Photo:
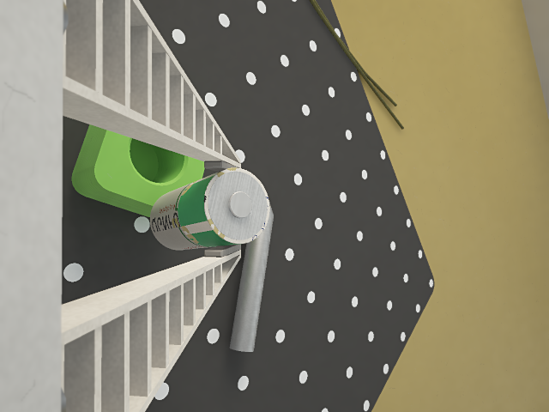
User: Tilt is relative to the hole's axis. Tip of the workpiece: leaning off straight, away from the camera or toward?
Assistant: Away
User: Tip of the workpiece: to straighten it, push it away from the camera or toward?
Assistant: Toward
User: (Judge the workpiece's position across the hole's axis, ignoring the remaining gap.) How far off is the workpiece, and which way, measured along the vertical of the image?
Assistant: 30.7 mm toward the bottom
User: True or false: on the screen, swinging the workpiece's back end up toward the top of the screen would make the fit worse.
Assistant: True
